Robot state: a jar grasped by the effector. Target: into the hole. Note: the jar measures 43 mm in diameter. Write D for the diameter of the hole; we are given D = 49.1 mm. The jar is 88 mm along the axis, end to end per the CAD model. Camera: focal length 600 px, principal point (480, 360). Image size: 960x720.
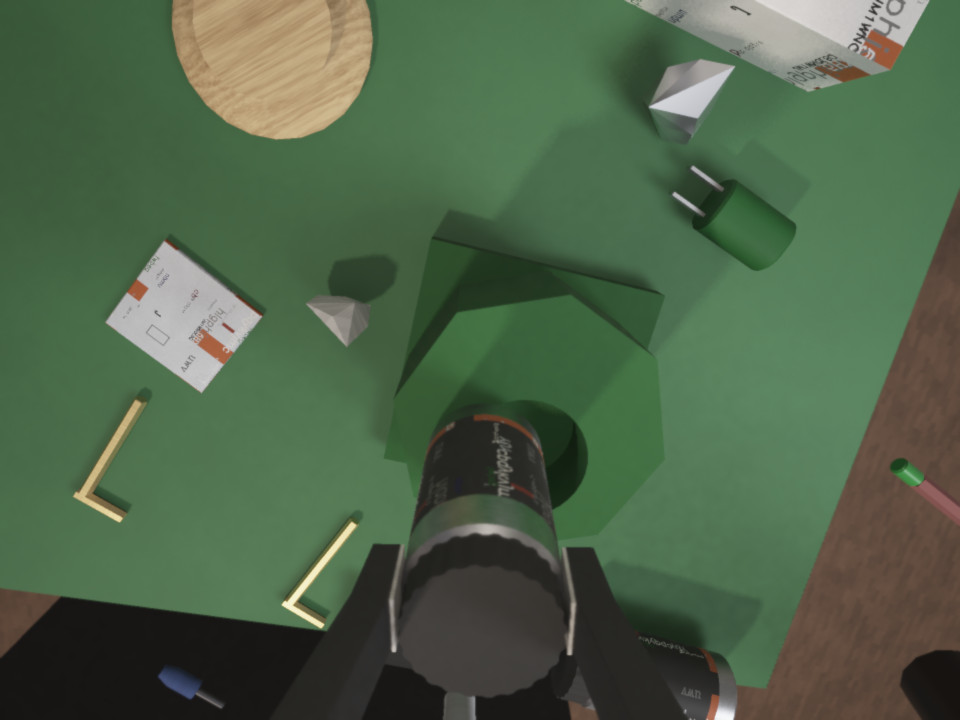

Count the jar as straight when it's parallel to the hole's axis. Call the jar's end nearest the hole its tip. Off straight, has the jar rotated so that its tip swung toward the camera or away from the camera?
Toward the camera

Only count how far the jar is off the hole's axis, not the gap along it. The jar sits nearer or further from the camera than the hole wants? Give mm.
Nearer, 5.7 mm.

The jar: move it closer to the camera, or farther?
Farther

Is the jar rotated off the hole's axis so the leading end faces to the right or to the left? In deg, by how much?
2 degrees right

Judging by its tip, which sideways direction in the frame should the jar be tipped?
Left

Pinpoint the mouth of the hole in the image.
(524, 460)

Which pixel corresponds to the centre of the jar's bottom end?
(484, 453)

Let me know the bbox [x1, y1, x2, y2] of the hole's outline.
[460, 400, 587, 516]

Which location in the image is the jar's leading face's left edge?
(433, 458)

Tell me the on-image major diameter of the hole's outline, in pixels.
128

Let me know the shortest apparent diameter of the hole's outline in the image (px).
116

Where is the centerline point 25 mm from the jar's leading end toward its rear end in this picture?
(483, 489)

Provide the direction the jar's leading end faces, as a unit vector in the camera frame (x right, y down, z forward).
[0.01, -0.35, 0.94]

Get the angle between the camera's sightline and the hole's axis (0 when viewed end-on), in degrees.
27

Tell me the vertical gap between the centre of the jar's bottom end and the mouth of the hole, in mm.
1.6

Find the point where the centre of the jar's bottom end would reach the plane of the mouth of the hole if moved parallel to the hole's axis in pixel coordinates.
(484, 451)
